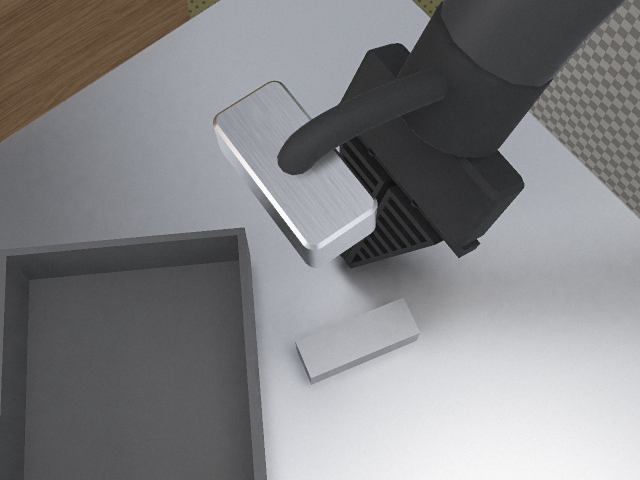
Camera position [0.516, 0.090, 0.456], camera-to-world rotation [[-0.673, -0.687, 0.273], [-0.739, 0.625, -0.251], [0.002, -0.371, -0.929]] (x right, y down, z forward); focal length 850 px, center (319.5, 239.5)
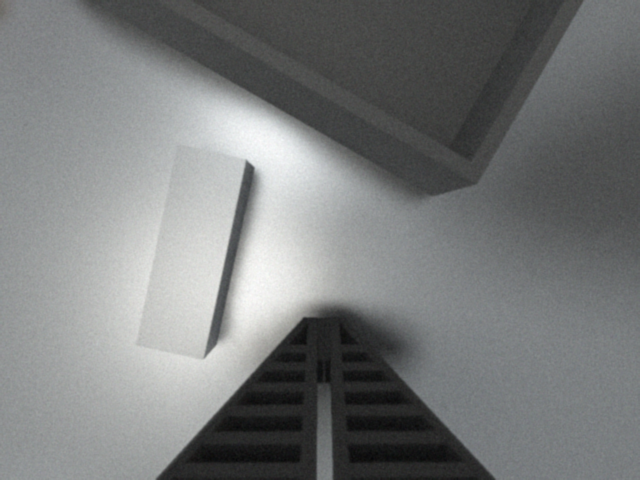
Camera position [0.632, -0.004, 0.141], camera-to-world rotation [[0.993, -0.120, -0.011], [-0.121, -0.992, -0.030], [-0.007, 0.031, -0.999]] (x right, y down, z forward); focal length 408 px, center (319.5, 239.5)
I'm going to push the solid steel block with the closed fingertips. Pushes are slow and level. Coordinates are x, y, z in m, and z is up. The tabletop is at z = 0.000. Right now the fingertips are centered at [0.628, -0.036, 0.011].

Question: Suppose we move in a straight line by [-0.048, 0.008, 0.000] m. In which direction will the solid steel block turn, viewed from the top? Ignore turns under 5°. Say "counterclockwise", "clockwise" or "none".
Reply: clockwise

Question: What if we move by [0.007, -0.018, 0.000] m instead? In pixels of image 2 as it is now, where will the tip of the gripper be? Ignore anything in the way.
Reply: [353, 380]

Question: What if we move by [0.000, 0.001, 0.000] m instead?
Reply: [323, 326]

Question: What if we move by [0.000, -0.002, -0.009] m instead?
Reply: [324, 326]

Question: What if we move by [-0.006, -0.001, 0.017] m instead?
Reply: [303, 350]
